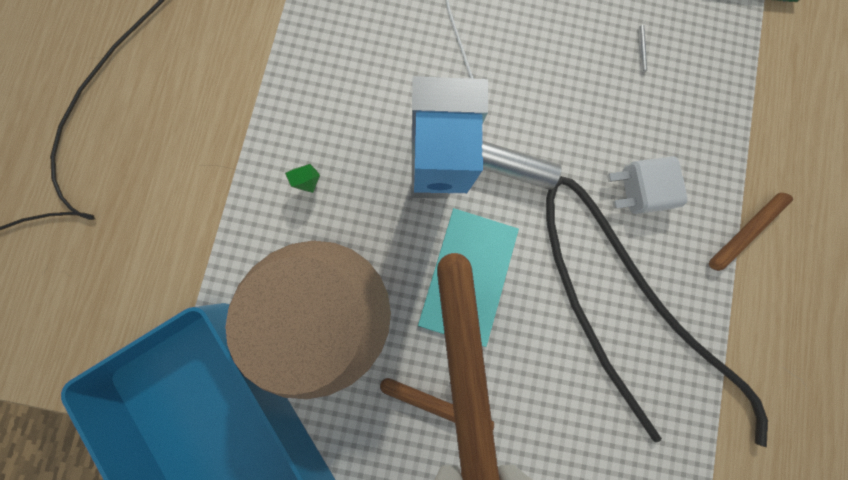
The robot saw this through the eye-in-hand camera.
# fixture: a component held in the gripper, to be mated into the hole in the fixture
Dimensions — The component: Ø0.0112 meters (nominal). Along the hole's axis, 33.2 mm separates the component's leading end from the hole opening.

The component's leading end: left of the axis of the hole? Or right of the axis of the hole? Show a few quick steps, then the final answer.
Leading end at (452, 253), hole at (439, 186)
Gap along the axis ≈ 33.2 mm
Pushed straight in, it lands at (453, 151)
Its miss has a component of 12.8 px right
Scale that way ≈ 2.57 px/mm
Offset = 12.8 / 2.57 = 5.0 mm
Final answer: right
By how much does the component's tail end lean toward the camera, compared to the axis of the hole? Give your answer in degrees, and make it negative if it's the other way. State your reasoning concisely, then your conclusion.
If it were straight, the component would be seen about 86° from end-on
It's seen about 88° from end-on
Its tail end leans 88 - 86 = 2° away from the camera, so its leading end points toward the camera
Final answer: -2
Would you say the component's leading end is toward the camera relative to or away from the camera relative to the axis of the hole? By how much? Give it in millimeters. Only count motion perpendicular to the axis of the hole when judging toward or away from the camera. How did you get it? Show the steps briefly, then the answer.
Leading end at (452, 253), hole at (439, 186)
Gap along the axis ≈ 33.2 mm
Pushed straight in, it lands at (453, 151)
Its miss has a component of 34.1 px toward the camera
Scale that way ≈ 0.8 px/mm
Offset = 34.1 / 0.8 = 42.6 mm
Final answer: 42.6 mm toward
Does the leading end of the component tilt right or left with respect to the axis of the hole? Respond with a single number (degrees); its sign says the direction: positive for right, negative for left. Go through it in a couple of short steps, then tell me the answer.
Leading end at (452, 253)
50 mm back along its center line: (472, 416)
If it were straight, that would be at (450, 419)
The difference has a component of 22.3 px right
At about 3.33 px/mm, that's 22.3 / 3.33 = 6.7 mm
Its tail end leans asin(6.7 / 50) = 8° that way, so its leading end points left
Final answer: -8
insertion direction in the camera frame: [0.02, -0.99, 0.11]
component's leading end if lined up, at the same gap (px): (438, 260)
